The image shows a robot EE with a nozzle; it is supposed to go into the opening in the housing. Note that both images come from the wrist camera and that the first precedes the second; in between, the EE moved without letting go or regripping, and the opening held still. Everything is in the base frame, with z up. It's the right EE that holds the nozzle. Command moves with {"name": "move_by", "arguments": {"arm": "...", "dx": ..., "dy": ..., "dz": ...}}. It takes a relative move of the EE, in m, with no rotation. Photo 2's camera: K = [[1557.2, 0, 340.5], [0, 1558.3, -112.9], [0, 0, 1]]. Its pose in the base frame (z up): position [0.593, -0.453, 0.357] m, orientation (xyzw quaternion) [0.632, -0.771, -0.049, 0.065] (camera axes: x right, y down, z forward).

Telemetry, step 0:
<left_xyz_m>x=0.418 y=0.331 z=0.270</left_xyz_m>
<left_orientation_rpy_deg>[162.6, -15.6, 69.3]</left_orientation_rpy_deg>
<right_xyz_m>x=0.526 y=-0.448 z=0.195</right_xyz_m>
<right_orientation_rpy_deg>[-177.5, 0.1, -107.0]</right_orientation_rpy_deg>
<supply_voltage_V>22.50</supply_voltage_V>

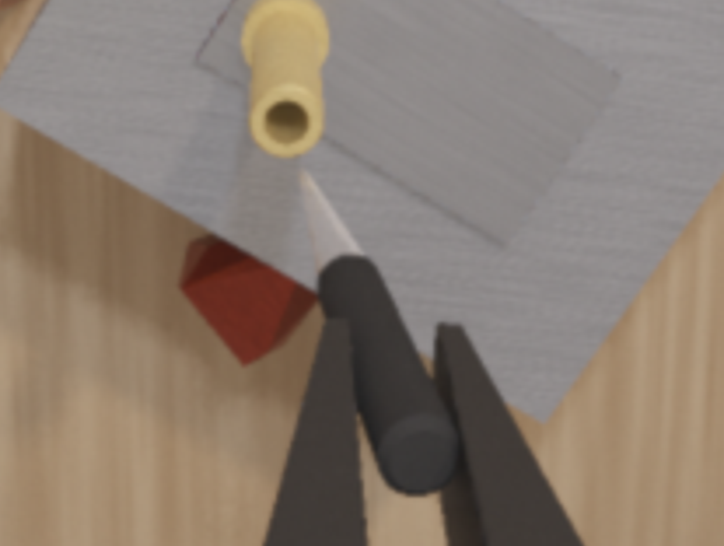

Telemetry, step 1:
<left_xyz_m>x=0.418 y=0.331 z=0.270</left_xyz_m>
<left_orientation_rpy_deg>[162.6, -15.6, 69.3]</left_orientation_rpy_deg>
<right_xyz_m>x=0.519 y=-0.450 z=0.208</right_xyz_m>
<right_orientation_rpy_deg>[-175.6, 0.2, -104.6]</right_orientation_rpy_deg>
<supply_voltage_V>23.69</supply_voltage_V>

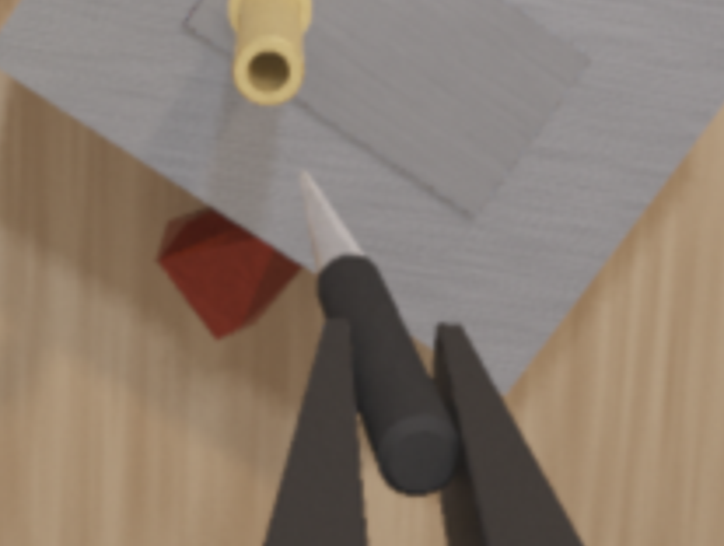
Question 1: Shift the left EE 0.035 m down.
{"name": "move_by", "arguments": {"arm": "left", "dx": 0.000, "dy": 0.000, "dz": -0.035}}
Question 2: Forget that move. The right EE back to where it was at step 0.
{"name": "move_by", "arguments": {"arm": "right", "dx": 0.007, "dy": 0.002, "dz": -0.013}}
